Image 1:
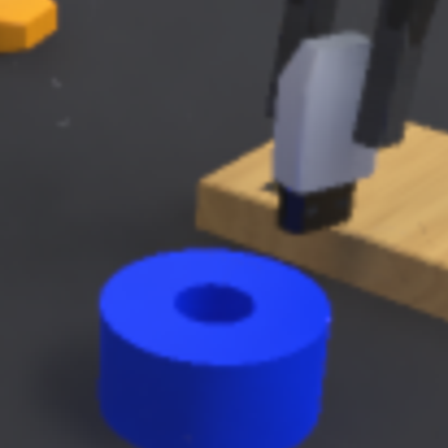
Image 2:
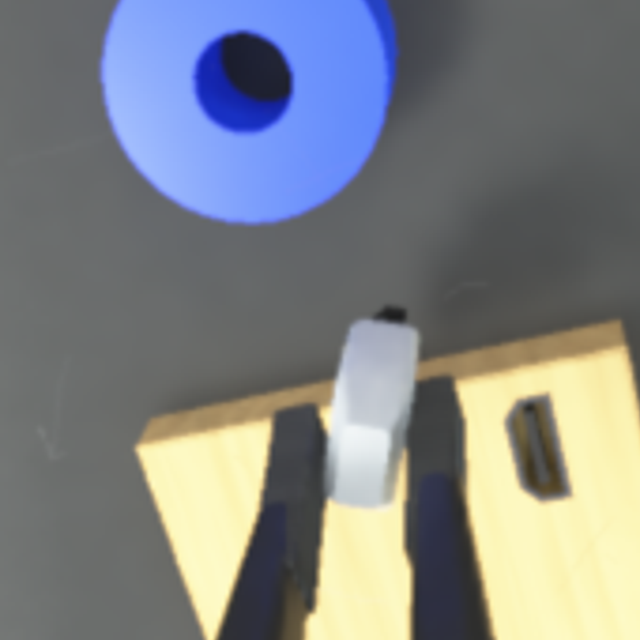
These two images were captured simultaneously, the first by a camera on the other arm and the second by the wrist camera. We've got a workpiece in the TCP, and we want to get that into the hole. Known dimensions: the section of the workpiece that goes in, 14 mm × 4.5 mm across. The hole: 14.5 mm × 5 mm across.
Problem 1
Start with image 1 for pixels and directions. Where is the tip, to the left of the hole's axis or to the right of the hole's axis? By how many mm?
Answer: 3.9 mm right
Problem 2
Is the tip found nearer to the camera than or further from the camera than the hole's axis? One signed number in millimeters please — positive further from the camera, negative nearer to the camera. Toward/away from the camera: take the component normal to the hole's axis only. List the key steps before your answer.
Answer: Image 1: tip at (317, 224), hole at (299, 179)
Image 2: tip at (383, 354), hole at (536, 450)
Let g be the gap along the axis, d the offset away from image 1's camera, and s the offset to the right in image 1
s ≈ 3.9 mm
In image 1 it looks -7.4 mm out along the axis: 0.91 g + 0.42 d = -7.4
In image 2 it looks -19.0 mm across the axis (right is positive): 0.63 d - 0.78 s = -19.0
Solving: g = 3.6 mm, d = -25.3 mm
=> -25.3
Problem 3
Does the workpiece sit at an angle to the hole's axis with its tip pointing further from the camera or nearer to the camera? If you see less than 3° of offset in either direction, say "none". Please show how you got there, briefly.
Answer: Tip at (317, 224)
30 mm back along its center line: (335, 56)
If it were straight, that would be at (335, 56)
The difference has a component of 0.0 px further from the camera
At about 2.23 px/mm, that's 0.0 / 2.23 = 0.0 mm
Its back end leans asin(0.0 / 30) = 0° that way
=> none
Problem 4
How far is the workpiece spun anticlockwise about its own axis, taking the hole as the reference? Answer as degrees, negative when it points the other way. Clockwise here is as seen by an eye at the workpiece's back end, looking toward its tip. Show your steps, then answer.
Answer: Across its tip, its midline runs from (282, 232) to (350, 215)
Matched to the hole, that would run from (294, 238) to (339, 210)
So it's rolled about 22° clockwise
=> -22
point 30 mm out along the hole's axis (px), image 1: (315, 23)
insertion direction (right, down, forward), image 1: [0.02, 0.84, 0.55]
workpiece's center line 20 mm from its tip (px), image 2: (370, 419)
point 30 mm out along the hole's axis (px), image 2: (544, 566)
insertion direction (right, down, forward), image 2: [0.15, -0.43, 0.89]
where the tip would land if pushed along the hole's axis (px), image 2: (385, 343)
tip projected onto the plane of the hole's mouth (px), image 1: (315, 243)
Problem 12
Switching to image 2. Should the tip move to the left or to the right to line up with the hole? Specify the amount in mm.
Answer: 21.0 mm right
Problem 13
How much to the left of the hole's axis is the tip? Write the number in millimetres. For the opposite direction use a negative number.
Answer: 21.0
